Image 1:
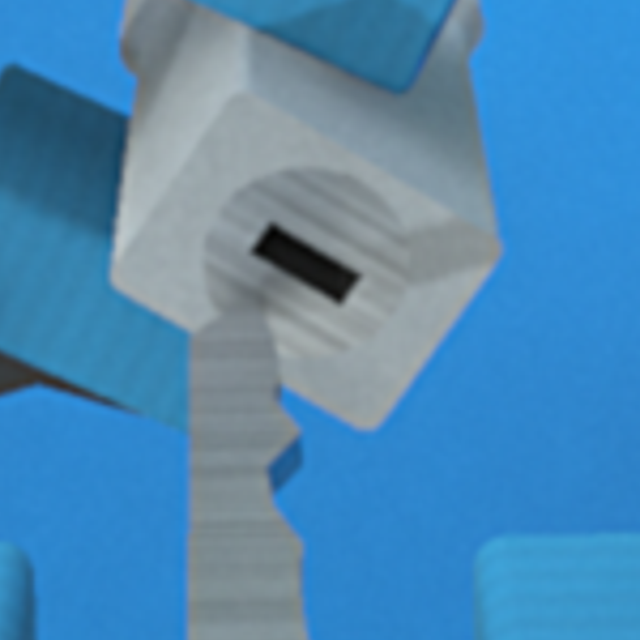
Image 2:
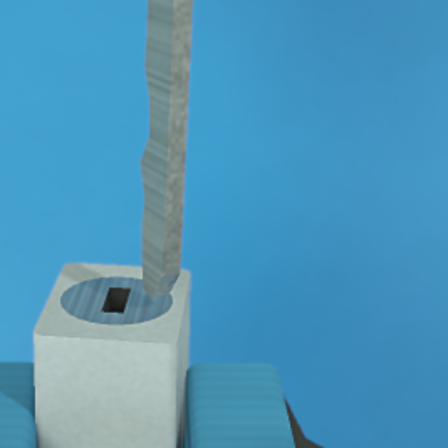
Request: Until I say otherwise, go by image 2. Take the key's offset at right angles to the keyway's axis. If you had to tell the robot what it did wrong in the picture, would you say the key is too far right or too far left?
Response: I'd say it's too far right.
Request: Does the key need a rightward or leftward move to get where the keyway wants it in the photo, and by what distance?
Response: Leftward, 4.2 mm
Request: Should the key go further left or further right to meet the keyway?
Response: left
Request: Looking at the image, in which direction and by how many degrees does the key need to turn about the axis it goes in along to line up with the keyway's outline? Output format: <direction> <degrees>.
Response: clockwise 33.4
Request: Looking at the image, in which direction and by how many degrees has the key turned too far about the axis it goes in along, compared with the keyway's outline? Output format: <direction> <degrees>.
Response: counterclockwise 33.4
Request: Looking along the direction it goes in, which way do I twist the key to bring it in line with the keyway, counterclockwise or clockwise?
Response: Twist it 33.4° clockwise.
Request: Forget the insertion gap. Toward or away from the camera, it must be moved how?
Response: Away from the camera
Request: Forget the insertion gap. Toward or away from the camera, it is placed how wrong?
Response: Too much toward the camera
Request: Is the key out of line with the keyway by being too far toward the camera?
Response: Yes
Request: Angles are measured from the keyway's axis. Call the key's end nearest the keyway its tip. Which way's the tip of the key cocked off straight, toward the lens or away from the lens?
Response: Toward
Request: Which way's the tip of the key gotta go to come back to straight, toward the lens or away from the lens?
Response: Away
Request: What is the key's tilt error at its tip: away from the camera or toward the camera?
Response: The tip is off by 2.4° toward the camera.
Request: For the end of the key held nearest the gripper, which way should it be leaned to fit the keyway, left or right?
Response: left
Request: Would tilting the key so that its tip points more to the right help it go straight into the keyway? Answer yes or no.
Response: yes
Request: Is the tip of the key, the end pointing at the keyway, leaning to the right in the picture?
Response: No
